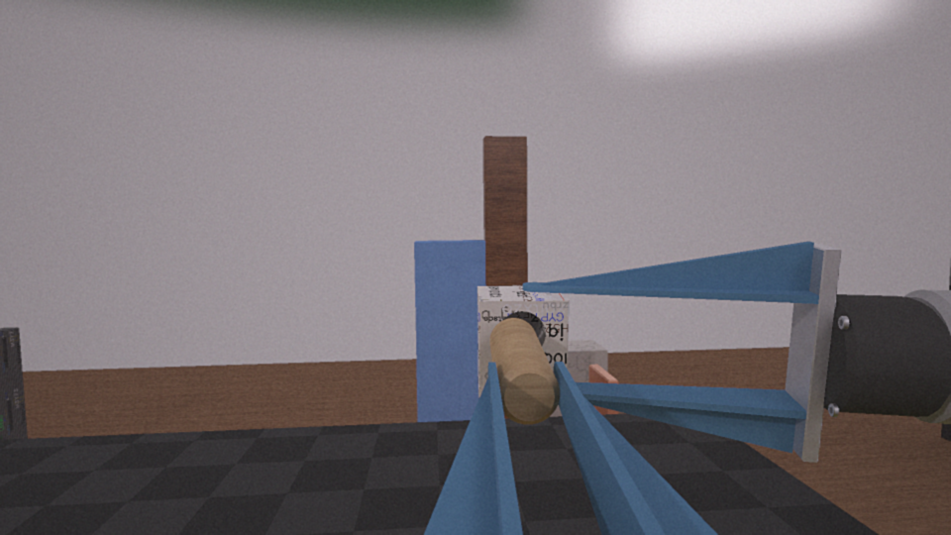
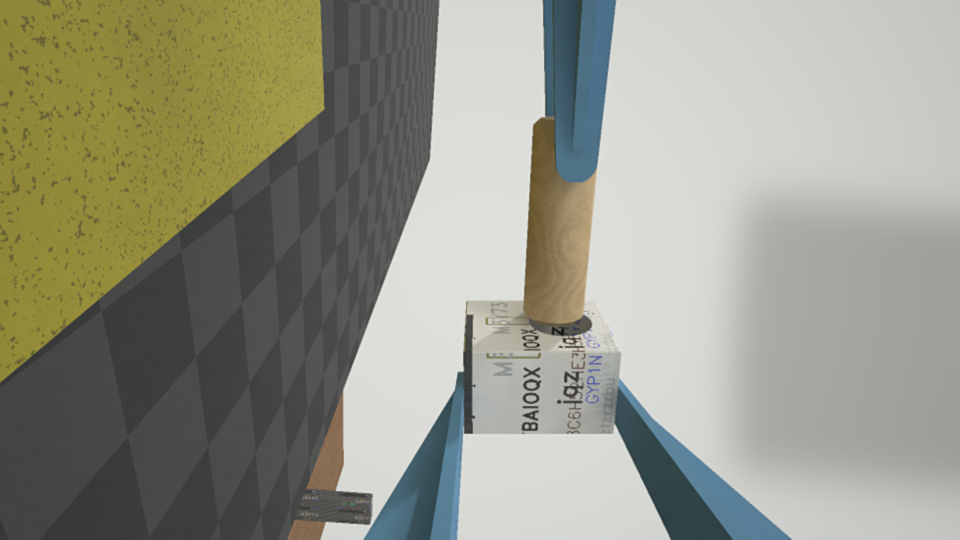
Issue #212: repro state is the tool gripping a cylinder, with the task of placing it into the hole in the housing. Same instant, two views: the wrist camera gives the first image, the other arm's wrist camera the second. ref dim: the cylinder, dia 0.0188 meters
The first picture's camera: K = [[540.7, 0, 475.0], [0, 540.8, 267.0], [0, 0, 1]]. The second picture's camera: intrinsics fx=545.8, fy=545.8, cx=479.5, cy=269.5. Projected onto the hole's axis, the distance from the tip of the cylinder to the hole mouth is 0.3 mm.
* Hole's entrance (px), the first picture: (521, 334)
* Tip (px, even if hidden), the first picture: (512, 339)
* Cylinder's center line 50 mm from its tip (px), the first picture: (525, 385)
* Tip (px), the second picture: (552, 316)
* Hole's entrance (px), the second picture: (560, 322)
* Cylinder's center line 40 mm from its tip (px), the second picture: (561, 189)
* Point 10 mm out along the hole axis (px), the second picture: (562, 291)
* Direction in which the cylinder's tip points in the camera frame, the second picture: [-0.02, 0.94, 0.34]
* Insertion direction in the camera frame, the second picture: [0.00, 0.94, 0.34]
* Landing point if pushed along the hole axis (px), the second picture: (552, 317)
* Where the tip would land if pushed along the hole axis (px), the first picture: (512, 339)
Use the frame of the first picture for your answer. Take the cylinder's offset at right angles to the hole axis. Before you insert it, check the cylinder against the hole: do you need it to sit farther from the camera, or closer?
Closer
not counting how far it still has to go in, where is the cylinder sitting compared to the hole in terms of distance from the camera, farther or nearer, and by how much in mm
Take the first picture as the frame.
farther, 0.9 mm
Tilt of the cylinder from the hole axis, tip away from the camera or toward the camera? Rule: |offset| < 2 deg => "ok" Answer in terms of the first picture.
ok
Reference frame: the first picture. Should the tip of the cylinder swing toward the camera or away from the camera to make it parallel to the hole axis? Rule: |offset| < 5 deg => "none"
none
